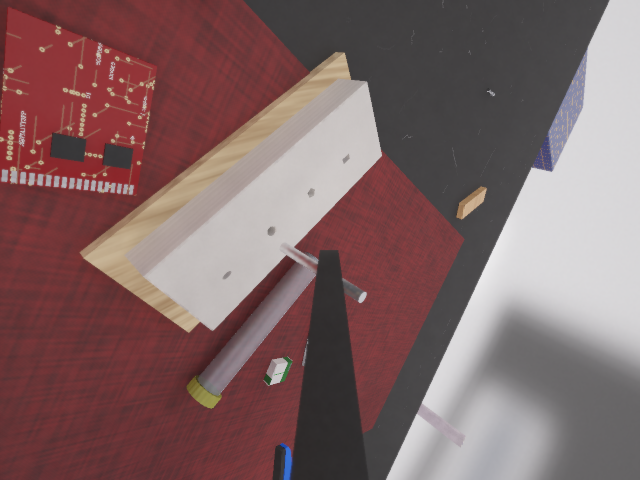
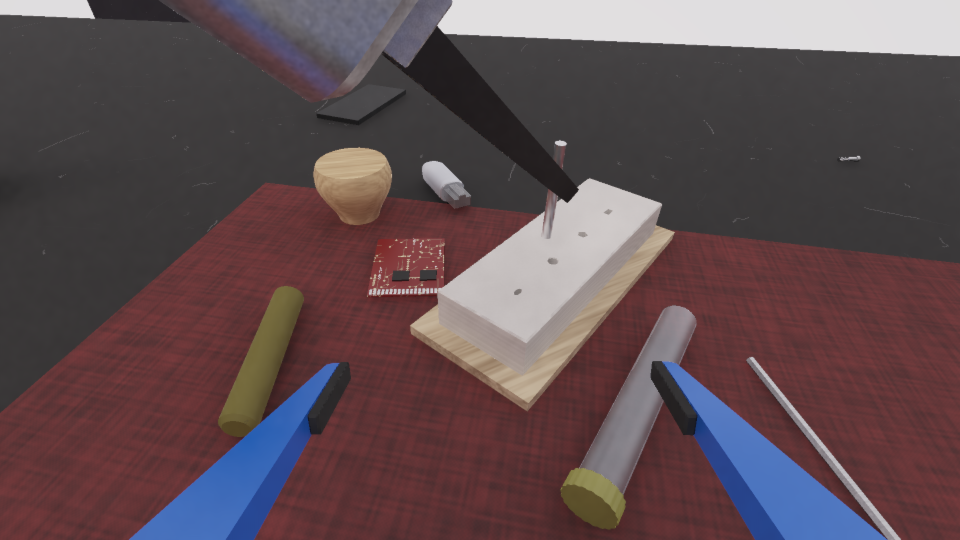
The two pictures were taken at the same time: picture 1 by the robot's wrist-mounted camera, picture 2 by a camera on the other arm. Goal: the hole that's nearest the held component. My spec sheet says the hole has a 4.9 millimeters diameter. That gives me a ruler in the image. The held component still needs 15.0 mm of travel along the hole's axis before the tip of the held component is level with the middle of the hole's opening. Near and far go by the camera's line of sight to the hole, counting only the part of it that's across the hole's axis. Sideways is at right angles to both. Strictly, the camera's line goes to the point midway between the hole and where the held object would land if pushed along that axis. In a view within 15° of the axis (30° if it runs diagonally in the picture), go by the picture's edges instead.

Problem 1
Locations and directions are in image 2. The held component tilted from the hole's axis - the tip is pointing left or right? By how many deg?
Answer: 1 degree left
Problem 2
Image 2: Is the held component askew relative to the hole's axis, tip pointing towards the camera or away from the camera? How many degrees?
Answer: 2 degrees away
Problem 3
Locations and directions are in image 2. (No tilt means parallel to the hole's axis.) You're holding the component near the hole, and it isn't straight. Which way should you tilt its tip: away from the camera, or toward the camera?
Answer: toward
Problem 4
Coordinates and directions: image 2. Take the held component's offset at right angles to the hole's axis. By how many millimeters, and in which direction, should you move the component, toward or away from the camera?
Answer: 2.9 mm away from the camera
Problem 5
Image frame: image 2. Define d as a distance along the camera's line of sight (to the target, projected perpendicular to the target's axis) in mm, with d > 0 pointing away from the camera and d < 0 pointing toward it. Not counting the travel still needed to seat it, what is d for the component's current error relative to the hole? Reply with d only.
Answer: -2.9
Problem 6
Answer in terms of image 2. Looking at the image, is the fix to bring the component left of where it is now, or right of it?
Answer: The fix is to bring it right.
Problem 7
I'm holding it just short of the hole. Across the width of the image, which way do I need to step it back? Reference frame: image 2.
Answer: To the right.
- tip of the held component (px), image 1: (283, 247)
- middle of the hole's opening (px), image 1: (271, 231)
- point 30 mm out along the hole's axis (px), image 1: (316, 257)
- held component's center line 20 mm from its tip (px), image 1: (316, 267)
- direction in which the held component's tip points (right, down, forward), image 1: [-0.72, -0.39, 0.58]
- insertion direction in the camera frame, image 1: [-0.72, -0.36, 0.59]
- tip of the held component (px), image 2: (546, 236)
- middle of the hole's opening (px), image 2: (552, 260)
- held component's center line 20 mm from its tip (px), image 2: (552, 196)
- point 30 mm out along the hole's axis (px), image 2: (561, 204)
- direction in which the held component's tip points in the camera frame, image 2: [-0.03, 0.76, 0.65]
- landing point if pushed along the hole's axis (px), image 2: (542, 263)
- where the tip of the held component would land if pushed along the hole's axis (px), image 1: (262, 234)
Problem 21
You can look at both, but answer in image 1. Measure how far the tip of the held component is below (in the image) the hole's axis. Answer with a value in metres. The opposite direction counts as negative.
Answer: 0.0034
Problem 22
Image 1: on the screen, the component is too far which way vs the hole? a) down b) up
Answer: a
